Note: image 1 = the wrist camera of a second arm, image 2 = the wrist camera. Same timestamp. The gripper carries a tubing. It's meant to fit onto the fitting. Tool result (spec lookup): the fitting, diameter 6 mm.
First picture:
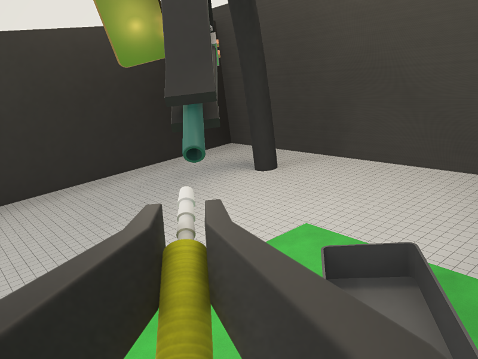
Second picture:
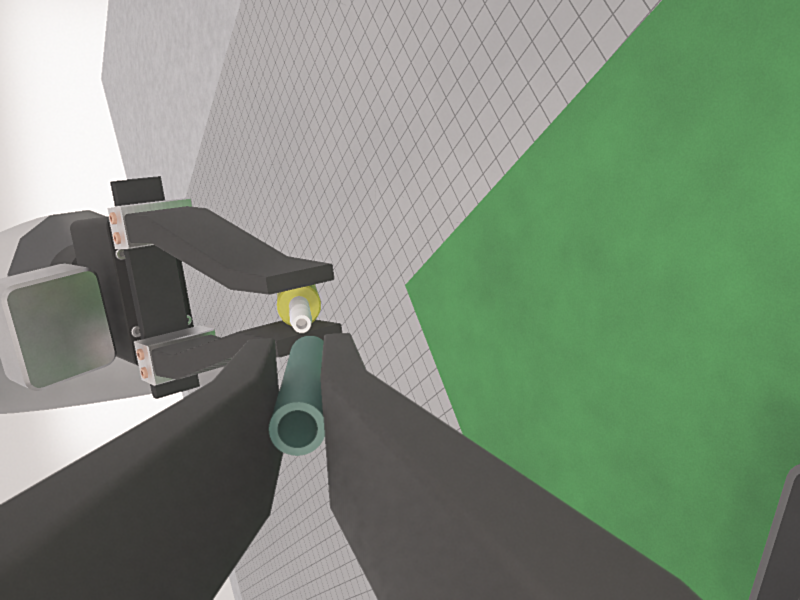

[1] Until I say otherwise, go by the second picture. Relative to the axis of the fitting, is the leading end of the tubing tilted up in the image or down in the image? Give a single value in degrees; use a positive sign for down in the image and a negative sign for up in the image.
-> 0
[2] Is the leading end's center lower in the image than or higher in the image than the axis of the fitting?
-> Lower
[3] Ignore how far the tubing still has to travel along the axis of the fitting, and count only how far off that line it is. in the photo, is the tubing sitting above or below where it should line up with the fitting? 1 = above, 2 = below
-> 2
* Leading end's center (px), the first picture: (194,154)
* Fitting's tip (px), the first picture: (186,191)
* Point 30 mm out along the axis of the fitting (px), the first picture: (187,143)
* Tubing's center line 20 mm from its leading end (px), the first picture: (193,125)
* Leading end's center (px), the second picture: (310,354)
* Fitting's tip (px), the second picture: (301,323)
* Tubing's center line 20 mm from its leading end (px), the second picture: (306,378)
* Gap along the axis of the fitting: 23.4 mm
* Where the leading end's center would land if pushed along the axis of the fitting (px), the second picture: (306,333)
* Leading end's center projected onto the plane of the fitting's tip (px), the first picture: (194,192)
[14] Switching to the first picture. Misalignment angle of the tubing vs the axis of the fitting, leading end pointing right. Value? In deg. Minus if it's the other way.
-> +1
